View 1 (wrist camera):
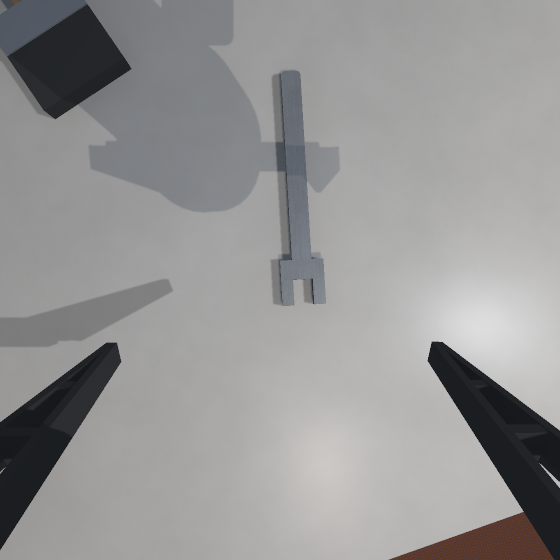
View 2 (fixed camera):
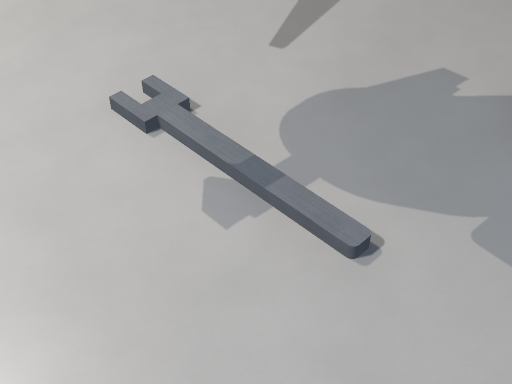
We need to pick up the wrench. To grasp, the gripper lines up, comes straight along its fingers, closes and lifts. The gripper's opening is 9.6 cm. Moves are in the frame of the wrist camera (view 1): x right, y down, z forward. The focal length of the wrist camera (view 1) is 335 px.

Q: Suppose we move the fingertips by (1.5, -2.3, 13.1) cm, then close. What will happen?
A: It's held firmly, and lifts cleanly.
